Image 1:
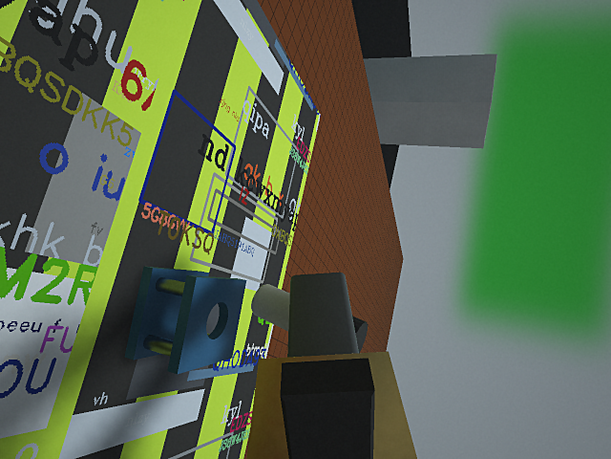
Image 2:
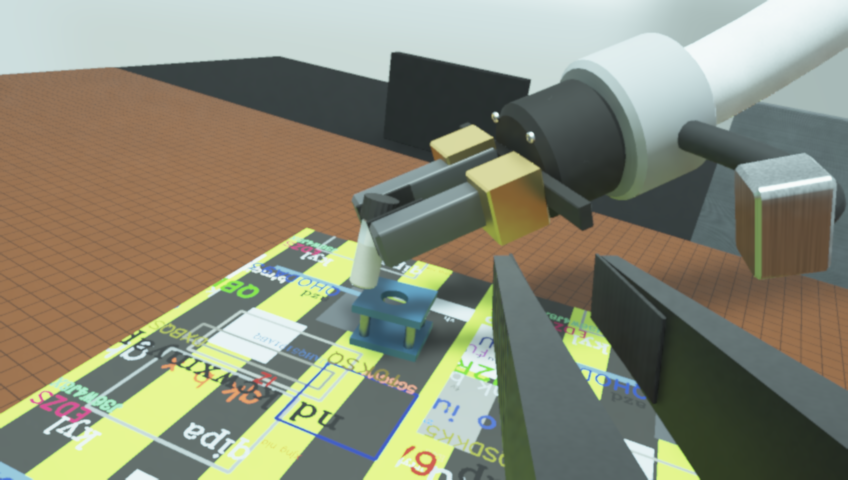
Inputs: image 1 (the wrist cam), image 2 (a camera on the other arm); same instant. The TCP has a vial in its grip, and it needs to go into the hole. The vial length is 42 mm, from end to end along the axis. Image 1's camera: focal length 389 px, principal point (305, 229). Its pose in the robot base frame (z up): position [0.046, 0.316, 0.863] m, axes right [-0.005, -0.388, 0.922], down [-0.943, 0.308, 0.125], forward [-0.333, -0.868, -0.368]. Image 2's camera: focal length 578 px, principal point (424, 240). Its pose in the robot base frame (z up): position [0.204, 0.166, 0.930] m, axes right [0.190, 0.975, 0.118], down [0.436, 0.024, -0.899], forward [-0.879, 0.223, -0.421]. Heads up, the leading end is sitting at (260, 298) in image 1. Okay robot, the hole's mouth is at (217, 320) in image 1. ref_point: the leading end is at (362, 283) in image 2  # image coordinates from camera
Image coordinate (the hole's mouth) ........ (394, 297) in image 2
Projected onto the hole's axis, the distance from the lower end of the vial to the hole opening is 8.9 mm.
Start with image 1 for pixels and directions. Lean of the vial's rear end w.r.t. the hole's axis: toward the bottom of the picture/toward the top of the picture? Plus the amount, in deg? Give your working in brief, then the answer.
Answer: Leading end at (260, 298)
30 mm back along its center line: (327, 330)
If it were straight, that would be at (333, 314)
The difference has a component of 16.4 px toward the bottom of the picture
At about 2.85 px/mm, that's 16.4 / 2.85 = 5.8 mm
Its rear end leans asin(5.8 / 30) = 11° that way, so its leading end points toward the top of the picture
Answer: Down, 11°

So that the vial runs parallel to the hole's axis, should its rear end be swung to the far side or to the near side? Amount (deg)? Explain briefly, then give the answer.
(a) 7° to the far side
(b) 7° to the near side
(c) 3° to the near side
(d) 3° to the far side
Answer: If it were straight, the vial would be seen about 64° from end-on
It's seen about 61° from end-on
Its rear end leans 64 - 61 = 3° to the near side, so its leading end points to the far side
Answer: d

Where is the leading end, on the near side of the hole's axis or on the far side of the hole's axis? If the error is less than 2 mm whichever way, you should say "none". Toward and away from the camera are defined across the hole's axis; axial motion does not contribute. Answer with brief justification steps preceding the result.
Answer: Image 1: leading end at (260, 298), hole at (217, 320)
Image 2: leading end at (362, 283), hole at (394, 297)
Let g be the gap along the axis, d the offset away from image 1's camera, and s the offset downward in image 1
s ≈ -11.4 mm
In image 1 it looks 13.5 mm out along the axis: 0.85 g + 0.52 d + 0.02 s = 13.5
In image 2 it looks -15.4 mm across the axis (right is positive): -0.92 d + 0.4 s = -15.4
Solving: g = 8.9 mm, d = 11.8 mm
Answer: Far side
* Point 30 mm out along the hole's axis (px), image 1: (292, 339)
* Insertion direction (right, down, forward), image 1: [-0.92, -0.12, 0.37]
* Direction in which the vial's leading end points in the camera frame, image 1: [-0.85, -0.29, 0.44]
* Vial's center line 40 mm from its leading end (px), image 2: (381, 202)
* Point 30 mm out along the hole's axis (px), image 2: (400, 241)
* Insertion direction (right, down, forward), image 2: [-0.12, 0.90, 0.42]
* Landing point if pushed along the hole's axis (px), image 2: (361, 300)
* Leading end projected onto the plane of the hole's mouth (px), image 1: (240, 294)

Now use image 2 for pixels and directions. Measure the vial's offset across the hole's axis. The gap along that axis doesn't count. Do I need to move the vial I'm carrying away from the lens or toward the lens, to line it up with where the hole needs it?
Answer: I need to move it away from the lens.

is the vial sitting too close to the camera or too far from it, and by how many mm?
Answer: too close to the camera, 5.2 mm
